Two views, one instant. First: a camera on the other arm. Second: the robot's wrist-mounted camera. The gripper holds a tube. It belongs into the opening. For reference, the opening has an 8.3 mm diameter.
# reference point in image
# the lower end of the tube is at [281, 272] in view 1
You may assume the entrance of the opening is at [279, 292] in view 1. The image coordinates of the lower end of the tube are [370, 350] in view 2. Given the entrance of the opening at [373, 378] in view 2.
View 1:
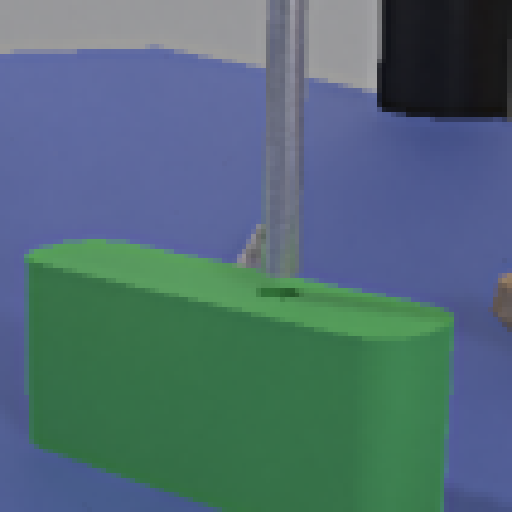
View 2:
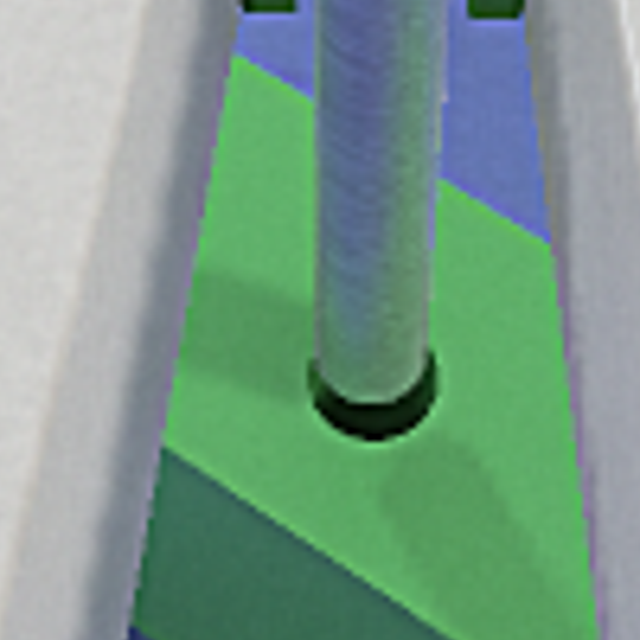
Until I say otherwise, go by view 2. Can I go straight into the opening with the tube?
Yes. It's lined up and straight, so push it straight in.
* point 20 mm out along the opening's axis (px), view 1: [282, 180]
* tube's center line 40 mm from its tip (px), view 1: [286, 44]
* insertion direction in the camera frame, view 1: [-0.02, 0.98, 0.21]
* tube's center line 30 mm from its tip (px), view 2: [378, 106]
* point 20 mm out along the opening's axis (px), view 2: [378, 227]
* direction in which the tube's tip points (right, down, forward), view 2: [-0.03, 0.64, 0.77]
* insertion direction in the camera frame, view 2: [-0.03, 0.64, 0.76]
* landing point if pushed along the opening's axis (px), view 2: [370, 376]
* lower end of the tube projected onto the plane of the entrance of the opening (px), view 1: [280, 293]
